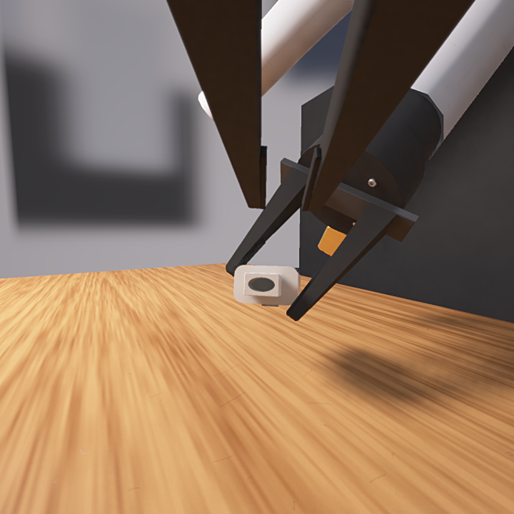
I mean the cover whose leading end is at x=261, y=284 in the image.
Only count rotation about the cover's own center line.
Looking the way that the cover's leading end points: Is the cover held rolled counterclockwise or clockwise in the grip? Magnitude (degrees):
clockwise, 31 deg
